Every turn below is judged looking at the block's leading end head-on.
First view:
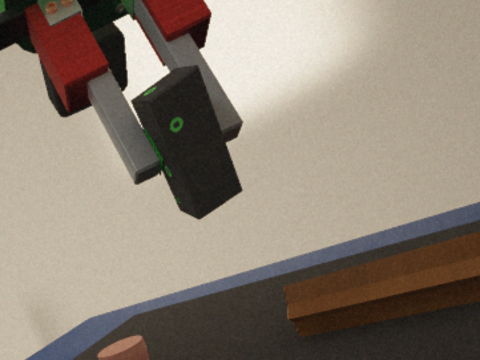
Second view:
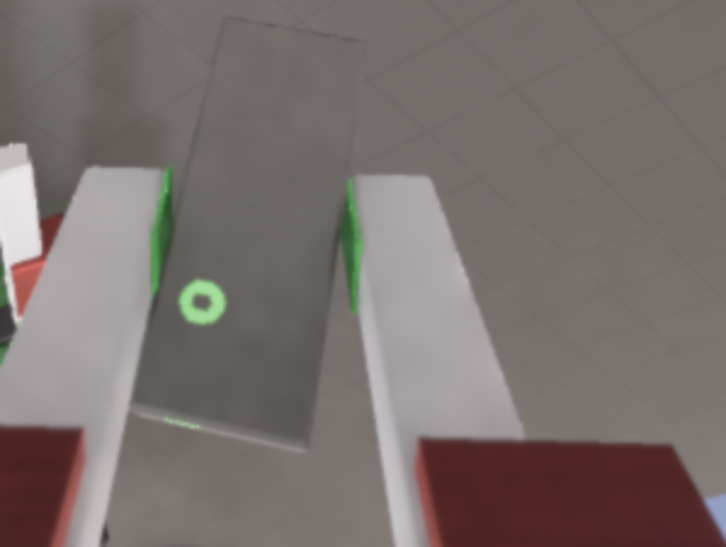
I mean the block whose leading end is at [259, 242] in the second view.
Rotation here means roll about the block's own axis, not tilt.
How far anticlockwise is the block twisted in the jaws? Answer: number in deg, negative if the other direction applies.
9.7
